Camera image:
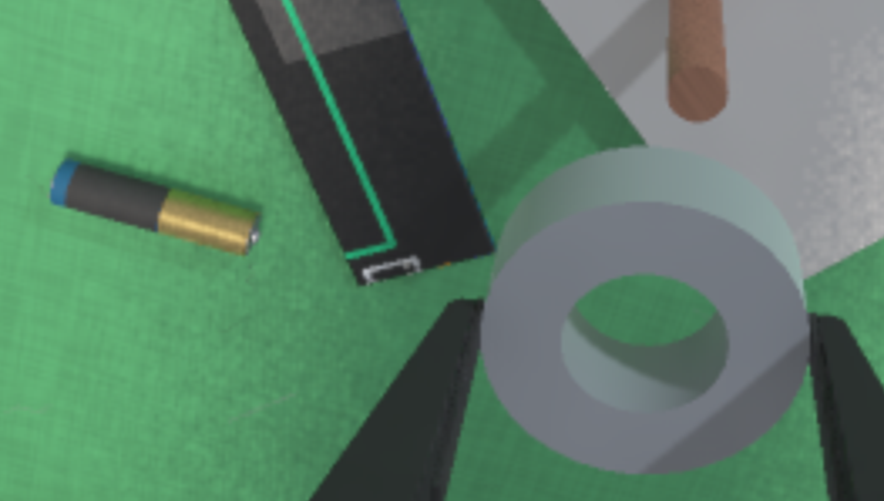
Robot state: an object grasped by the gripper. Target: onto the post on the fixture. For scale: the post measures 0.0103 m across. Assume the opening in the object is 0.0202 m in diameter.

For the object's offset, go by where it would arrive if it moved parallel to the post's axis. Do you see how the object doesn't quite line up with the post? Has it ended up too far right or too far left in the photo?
It's ended up too far left.

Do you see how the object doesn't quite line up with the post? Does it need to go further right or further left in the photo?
It needs to go further right.

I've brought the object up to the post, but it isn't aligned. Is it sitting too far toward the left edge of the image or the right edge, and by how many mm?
The left edge, 7 mm
